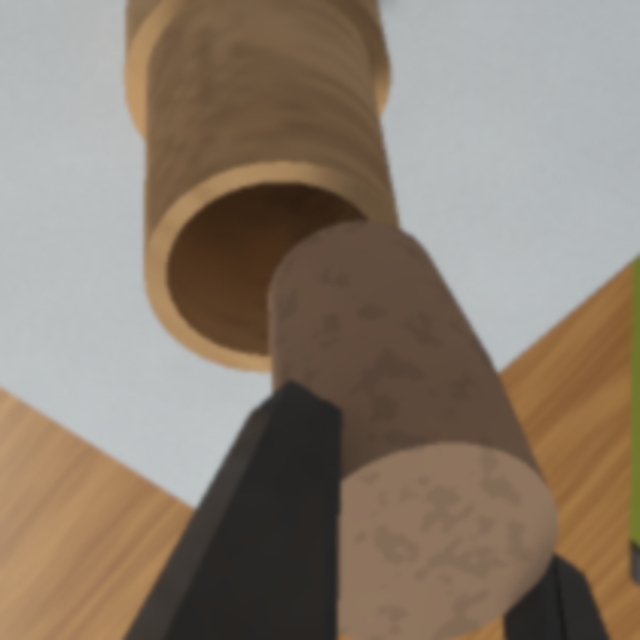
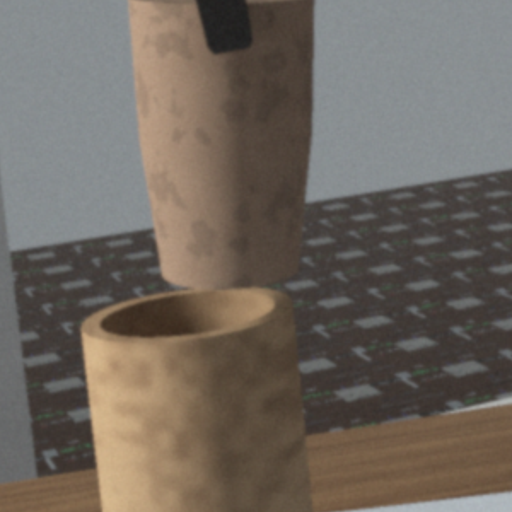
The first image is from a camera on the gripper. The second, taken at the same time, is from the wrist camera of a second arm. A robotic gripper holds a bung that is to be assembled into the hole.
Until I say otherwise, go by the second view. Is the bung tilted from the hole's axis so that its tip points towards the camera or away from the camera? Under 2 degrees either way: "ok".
Away
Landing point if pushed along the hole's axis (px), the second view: (235, 316)
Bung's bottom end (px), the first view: (352, 291)
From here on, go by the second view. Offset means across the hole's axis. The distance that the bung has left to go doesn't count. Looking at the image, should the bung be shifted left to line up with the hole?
Yes
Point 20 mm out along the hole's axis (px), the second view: (167, 124)
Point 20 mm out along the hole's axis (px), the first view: (291, 439)
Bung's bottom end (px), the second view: (230, 270)
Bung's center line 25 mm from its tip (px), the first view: (417, 513)
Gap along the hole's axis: 5 mm
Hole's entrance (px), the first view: (275, 270)
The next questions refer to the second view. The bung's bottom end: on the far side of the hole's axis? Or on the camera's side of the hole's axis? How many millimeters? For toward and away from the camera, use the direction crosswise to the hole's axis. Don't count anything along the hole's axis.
Camera's side, 4 mm
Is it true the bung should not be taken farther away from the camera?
No
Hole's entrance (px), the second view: (188, 313)
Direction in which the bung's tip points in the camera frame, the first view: [-0.19, -0.45, 0.88]
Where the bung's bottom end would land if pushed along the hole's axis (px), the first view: (347, 254)
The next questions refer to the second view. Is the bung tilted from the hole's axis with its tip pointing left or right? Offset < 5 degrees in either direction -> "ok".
ok
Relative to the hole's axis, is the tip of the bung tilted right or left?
Left
